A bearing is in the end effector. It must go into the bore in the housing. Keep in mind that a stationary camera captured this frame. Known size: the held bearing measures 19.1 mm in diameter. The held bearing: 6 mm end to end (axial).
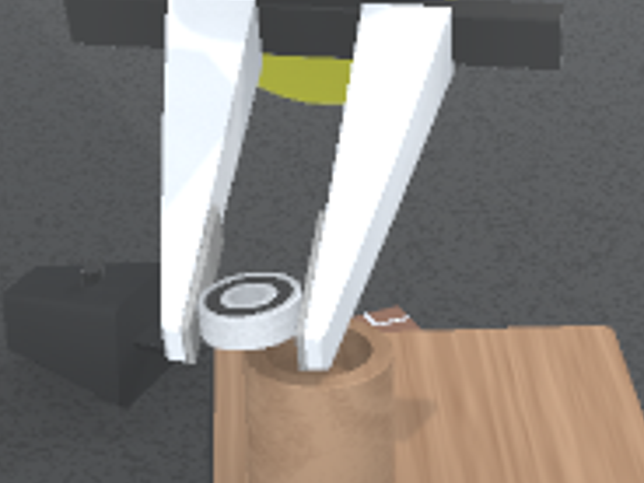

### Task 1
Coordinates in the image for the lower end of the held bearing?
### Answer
[253, 325]
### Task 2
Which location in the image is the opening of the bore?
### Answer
[318, 350]
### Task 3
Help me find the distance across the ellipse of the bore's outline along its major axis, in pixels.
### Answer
107
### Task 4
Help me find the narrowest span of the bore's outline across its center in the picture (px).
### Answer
52
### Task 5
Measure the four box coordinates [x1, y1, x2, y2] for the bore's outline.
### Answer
[265, 324, 372, 376]
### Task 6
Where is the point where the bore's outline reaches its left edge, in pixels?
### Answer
[265, 351]
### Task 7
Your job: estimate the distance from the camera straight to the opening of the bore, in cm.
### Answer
37.6 cm
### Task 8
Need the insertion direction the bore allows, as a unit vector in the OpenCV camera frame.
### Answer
[-0.03, 0.88, 0.47]
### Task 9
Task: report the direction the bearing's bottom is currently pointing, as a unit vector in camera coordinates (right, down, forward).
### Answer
[0.10, 0.88, 0.46]
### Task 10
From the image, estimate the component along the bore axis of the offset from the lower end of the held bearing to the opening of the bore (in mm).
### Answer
7.0
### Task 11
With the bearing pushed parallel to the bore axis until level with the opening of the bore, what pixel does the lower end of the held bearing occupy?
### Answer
[255, 358]
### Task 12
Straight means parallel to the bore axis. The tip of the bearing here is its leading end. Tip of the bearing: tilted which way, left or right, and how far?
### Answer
7° to the right
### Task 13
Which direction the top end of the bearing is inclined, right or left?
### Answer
It is inclined to the left.
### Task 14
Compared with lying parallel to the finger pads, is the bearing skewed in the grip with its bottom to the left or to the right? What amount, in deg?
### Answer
7° right
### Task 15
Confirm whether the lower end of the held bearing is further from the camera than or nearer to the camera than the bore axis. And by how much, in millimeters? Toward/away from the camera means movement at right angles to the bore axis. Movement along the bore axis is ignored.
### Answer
2.7 mm nearer
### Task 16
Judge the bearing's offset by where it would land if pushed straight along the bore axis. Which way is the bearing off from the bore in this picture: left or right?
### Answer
left
